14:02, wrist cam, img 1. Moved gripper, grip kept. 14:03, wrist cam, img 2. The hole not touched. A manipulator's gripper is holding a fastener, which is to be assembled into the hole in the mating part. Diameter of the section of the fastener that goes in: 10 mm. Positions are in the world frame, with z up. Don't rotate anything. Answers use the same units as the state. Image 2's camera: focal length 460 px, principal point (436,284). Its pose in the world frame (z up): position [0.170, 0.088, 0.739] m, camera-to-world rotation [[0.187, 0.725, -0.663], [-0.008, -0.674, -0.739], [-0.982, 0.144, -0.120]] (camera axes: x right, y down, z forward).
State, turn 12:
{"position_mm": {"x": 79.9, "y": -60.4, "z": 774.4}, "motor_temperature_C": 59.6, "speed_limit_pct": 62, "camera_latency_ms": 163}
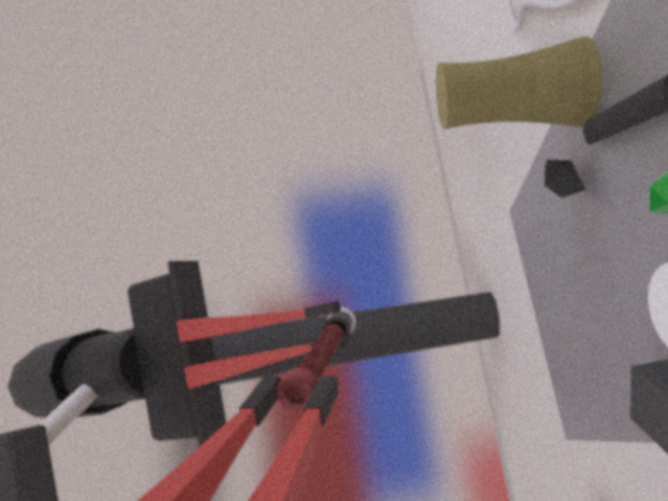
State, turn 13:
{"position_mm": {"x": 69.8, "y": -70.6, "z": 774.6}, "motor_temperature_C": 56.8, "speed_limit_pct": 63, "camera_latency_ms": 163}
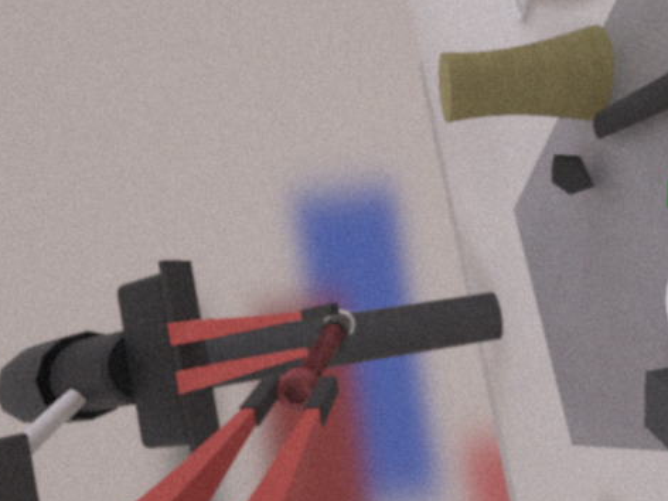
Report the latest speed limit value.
63%
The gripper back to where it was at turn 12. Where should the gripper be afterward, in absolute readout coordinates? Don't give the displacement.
{"x": 79.9, "y": -60.4, "z": 774.4}
